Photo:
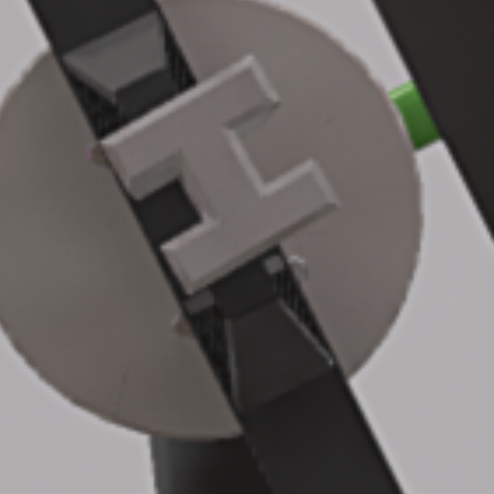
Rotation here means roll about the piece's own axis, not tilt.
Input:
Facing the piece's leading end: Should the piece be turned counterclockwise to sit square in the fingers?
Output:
No
